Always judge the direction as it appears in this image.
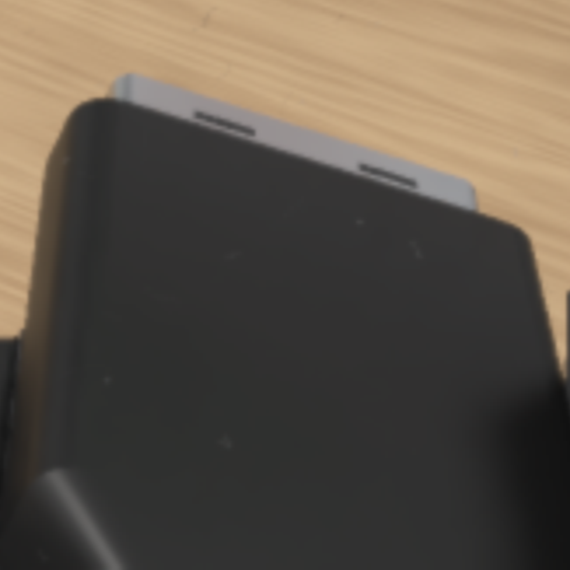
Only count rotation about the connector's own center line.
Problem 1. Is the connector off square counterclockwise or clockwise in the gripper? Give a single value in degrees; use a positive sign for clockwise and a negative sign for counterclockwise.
27
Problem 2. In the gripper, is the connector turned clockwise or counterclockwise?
clockwise
